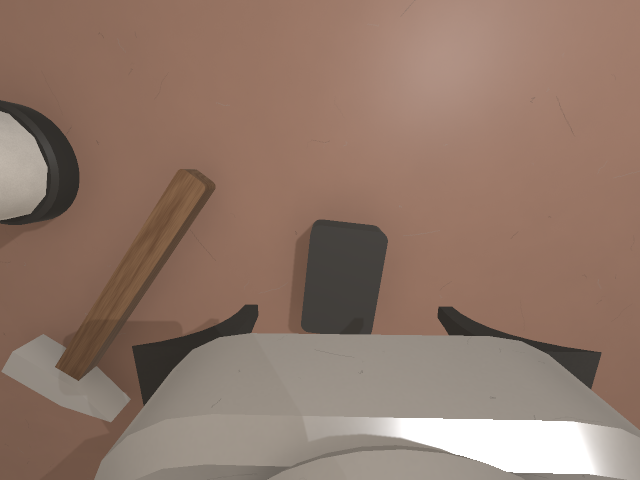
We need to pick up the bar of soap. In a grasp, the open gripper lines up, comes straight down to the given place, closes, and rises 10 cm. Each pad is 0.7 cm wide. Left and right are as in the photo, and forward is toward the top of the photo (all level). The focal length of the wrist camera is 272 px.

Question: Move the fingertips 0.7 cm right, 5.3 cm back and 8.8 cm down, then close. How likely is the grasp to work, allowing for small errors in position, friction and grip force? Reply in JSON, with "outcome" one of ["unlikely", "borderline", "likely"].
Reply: {"outcome": "likely"}

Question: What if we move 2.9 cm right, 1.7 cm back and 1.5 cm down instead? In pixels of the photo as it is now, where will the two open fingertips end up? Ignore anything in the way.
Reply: [317, 324] and [476, 326]

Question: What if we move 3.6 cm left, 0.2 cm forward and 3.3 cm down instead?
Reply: [213, 279] and [357, 280]

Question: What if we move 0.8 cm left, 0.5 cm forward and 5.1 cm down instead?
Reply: [264, 265] and [396, 266]

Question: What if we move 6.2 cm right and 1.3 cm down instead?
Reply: [378, 299] and [547, 301]
